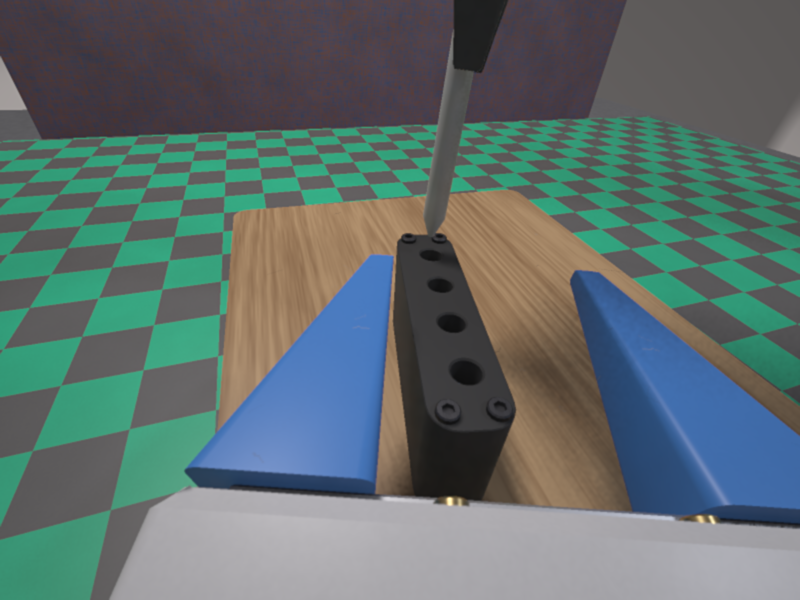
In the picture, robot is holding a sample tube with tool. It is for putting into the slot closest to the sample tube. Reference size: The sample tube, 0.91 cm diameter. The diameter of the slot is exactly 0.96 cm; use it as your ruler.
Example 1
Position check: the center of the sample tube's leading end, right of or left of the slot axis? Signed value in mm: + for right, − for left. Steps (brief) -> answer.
Tip at (430, 236), slot at (431, 254)
Gap along the axis ≈ 8.6 mm
Pushed straight in, it lands at (428, 253)
Its miss has a component of 2.9 px left
Scale that way ≈ 2.36 px/mm
Offset = 2.9 / 2.36 = 1.2 mm
=> -1.2
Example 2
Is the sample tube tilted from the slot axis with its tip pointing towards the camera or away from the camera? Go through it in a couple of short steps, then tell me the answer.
If it were straight, the sample tube would be seen about 61° from end-on
It's seen about 69° from end-on
Its top leans 69 - 61 = 8° away from the camera, so its tip points towards the camera
=> Towards
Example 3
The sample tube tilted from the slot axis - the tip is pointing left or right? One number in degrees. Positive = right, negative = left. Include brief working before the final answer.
Tip at (430, 236)
50 mm back along its center line: (454, 101)
If it were straight, that would be at (445, 103)
The difference has a component of 8.7 px right
At about 2.96 px/mm, that's 8.7 / 2.96 = 2.9 mm
Its top leans asin(2.9 / 50) = 3° that way, so its tip points left
=> -3
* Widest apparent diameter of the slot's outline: 23 px
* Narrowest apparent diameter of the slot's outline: 12 px
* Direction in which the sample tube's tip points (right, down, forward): [-0.12, 0.86, 0.50]
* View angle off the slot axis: 59 deg
